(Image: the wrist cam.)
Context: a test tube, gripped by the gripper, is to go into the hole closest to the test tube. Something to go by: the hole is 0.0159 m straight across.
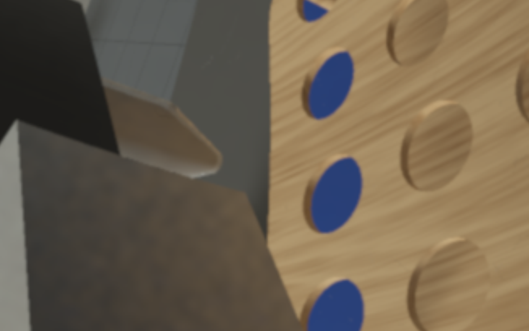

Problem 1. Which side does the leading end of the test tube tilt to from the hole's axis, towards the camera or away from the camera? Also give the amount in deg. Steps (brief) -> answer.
Leading end at (215,162)
10 mm back along its center line: (168,148)
If it were straight, that would be at (167,146)
The difference has a component of 1.5 px towards the camera
At about 2.97 px/mm, that's 1.5 / 2.97 = 0.5 mm
Its tail end leans asin(0.5 / 10) = 3° that way, so its leading end points away from the camera
Final answer: Away, 3 degrees
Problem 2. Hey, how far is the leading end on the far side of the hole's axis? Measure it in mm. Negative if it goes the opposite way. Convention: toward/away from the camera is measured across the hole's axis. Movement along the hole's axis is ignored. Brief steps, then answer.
Leading end at (215,162), hole at (331,193)
Gap along the axis ≈ 28.8 mm
Pushed straight in, it lands at (330,197)
Its miss has a component of 0.2 px towards the camera
Scale that way ≈ 3.45 px/mm
Offset = 0.2 / 3.45 = 0.1 mm
Final answer: -0.1
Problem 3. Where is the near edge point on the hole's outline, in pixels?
(359,201)
